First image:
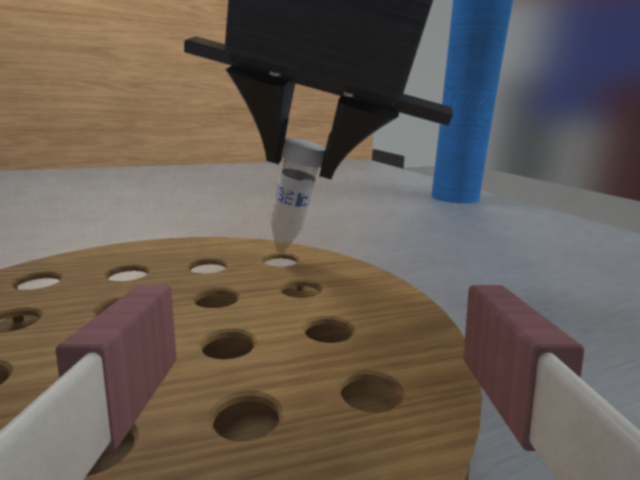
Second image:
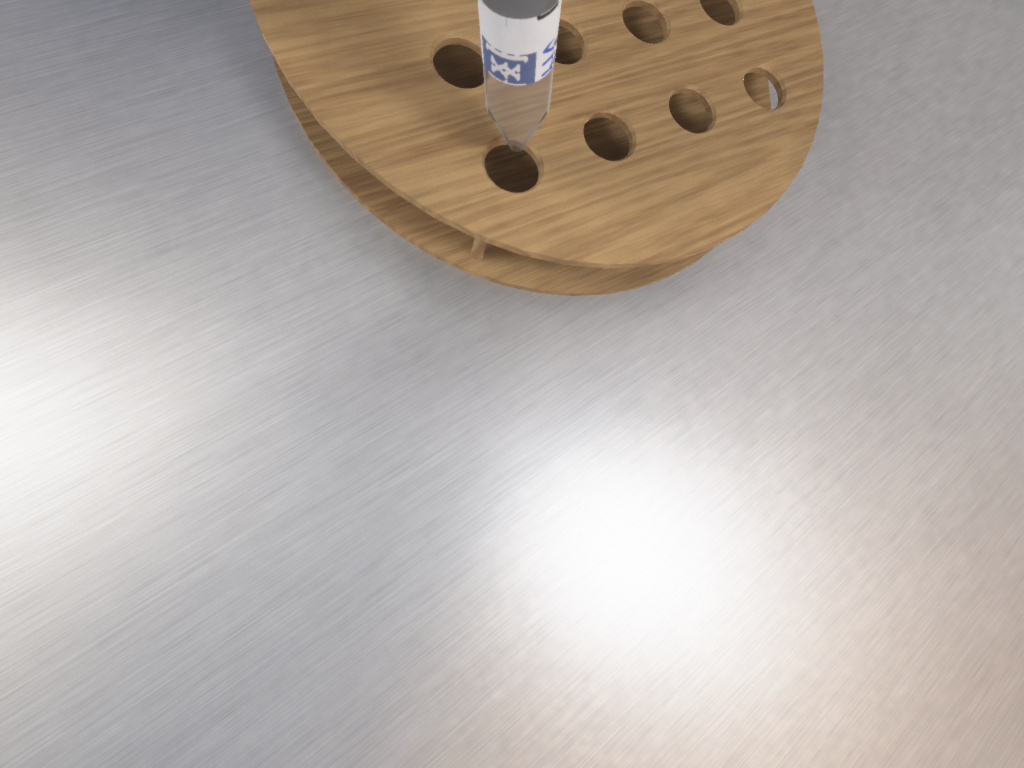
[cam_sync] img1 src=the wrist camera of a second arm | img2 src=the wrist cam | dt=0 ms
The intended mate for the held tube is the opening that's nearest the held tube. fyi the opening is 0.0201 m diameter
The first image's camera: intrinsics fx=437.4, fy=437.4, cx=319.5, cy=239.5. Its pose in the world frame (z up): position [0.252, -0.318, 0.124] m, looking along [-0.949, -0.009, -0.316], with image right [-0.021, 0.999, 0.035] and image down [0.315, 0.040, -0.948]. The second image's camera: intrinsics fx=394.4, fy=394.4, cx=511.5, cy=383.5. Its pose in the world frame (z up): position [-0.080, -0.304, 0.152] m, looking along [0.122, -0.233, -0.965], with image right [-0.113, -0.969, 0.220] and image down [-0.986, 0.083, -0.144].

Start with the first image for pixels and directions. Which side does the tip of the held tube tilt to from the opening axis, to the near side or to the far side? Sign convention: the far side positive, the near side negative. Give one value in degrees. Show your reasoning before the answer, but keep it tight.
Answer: If it were straight, the held tube would be seen about 70° from end-on
It's seen about 67° from end-on
Its top leans 70 - 67 = 3° to the near side, so its tip points to the far side
Final answer: 3

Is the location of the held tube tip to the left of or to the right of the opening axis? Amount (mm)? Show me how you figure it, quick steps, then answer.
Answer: Tip at x=280, y=251, opening at x=280, y=259
Gap along the axis ≈ 5.9 mm
Pushed straight in, it lands at x=280, y=260
Its miss has a component of 0.6 px left
Scale that way ≈ 1.72 px/mm
Offset = 0.6 / 1.72 = 0.3 mm
Final answer: 0.3 mm left

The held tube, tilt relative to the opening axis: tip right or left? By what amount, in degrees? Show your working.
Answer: Tip at x=280, y=251
50 mm back along its center line: x=300, y=167
If it were straight, that would be at x=280, y=164
The difference has a component of 19.6 px right
At about 1.86 px/mm, that's 19.6 / 1.86 = 10.5 mm
Its top leans asin(10.5 / 50) = 12° that way, so its tip points left
Final answer: 12 deg left

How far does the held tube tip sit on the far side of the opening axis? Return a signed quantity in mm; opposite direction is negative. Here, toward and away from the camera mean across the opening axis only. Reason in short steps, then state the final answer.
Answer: The first image: tip at x=280, y=251, opening at x=280, y=259
The second image: tip at x=517, y=145, opening at x=513, y=163
Let g be the gap along the axis, d the offset away from the first image's camera, and s the offset to the right in the first image
s ≈ -0.3 mm
In the first image it looks 4.8 mm out along the axis: 0.93 g + 0.36 d = 4.8
In the second image it looks 5.3 mm out along the axis: 0.64 g - 0.68 d - 0.37 s = 5.3
Solving: g = 5.9 mm, d = -2.0 mm
Final answer: -2.0

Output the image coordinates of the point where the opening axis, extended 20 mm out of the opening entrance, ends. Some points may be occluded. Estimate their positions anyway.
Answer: x=280, y=226

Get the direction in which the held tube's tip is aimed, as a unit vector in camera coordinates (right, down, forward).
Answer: [-0.25, 0.90, 0.35]

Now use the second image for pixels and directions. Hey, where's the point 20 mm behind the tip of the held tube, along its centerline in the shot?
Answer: x=518, y=92

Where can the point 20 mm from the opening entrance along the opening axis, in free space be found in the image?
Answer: x=528, y=118

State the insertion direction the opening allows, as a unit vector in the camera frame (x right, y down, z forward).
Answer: [-0.22, 0.14, 0.96]

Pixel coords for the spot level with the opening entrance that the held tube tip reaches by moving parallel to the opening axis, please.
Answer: x=513, y=158
